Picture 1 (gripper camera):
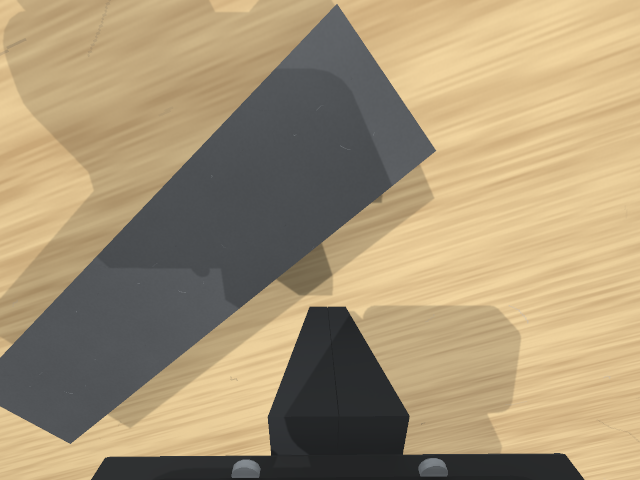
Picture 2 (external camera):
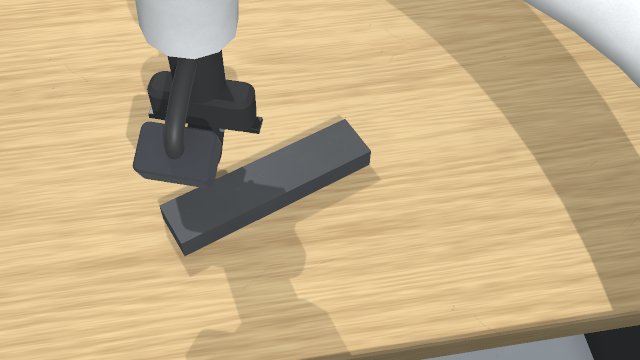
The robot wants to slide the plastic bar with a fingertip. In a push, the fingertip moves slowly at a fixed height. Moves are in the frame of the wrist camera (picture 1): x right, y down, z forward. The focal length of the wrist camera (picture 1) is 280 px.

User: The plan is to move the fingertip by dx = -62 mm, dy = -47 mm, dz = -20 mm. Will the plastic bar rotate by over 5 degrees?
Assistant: Yes
